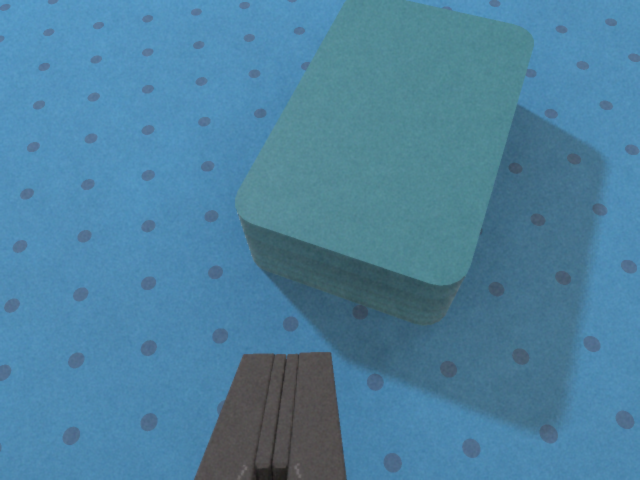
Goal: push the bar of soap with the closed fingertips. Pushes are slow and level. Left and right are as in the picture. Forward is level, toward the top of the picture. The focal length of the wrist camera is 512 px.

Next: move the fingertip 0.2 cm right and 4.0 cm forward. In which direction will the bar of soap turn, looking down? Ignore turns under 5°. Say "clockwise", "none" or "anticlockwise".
clockwise

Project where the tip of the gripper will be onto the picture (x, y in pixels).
(301, 220)

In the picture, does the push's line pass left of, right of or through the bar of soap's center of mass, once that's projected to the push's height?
Left of it
